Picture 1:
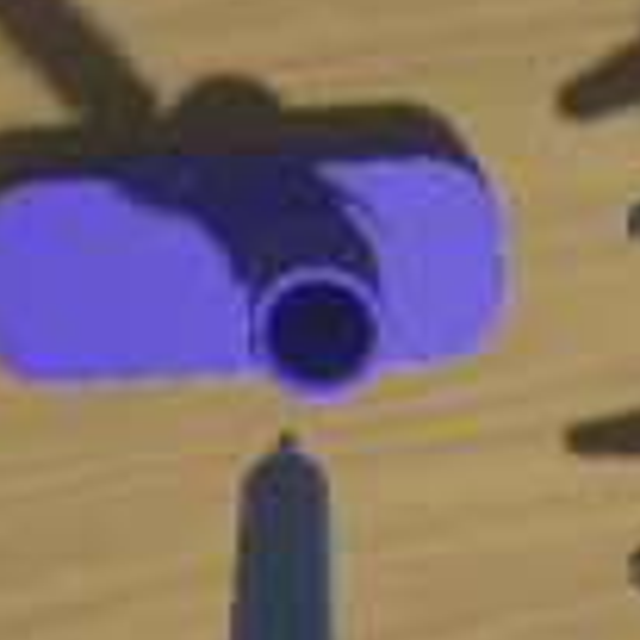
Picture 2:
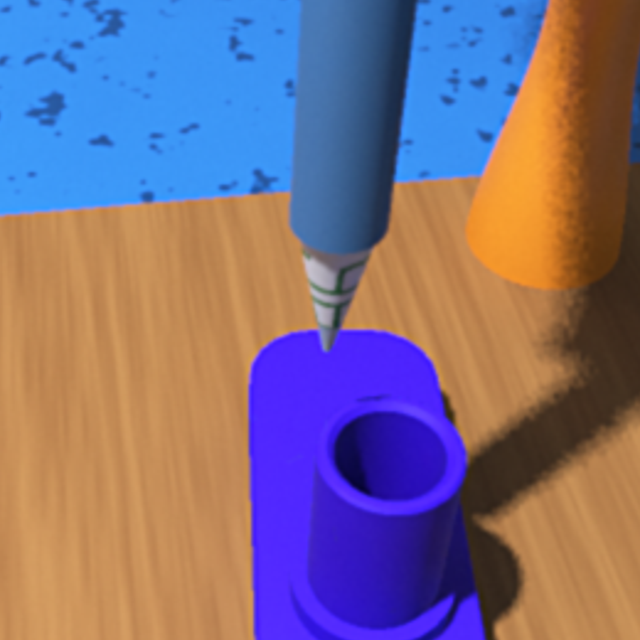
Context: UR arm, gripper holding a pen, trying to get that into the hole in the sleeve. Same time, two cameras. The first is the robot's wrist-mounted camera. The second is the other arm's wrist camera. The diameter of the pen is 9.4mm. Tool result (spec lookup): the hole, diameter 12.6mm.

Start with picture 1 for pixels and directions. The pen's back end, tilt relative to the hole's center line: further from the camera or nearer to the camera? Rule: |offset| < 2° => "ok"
ok
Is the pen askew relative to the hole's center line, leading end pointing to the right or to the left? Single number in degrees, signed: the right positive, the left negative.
1
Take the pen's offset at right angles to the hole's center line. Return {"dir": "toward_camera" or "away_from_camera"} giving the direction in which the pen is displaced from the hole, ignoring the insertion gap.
{"dir": "away_from_camera"}
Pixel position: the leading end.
(287, 432)
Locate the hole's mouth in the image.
(318, 333)
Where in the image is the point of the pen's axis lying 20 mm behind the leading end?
(285, 505)
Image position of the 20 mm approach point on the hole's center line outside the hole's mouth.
(323, 396)
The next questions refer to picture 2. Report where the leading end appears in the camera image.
(327, 348)
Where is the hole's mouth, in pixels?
(391, 450)
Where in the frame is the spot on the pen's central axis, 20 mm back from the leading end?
(340, 197)
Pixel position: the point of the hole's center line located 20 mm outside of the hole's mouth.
(410, 321)
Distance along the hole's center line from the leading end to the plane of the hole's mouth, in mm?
11.7 mm
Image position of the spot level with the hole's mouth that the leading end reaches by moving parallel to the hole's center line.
(321, 420)
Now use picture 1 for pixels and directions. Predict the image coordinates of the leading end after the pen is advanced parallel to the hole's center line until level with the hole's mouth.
(286, 394)
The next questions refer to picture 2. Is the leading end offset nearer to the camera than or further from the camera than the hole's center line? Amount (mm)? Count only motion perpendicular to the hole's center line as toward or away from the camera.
3.0 mm further
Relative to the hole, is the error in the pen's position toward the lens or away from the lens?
Away from the lens
